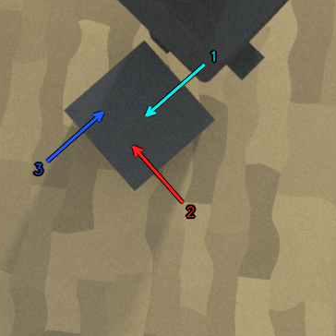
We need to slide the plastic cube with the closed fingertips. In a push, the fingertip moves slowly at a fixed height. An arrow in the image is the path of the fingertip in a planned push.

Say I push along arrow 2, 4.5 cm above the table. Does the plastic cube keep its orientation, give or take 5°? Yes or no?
No
